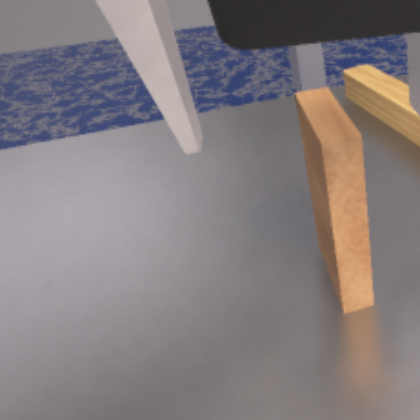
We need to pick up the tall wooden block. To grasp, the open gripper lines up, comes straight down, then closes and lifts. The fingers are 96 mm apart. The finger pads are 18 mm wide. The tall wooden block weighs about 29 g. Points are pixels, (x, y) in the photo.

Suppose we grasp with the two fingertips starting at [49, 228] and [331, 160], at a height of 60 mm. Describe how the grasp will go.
A finger hits the tall wooden block on the way in.
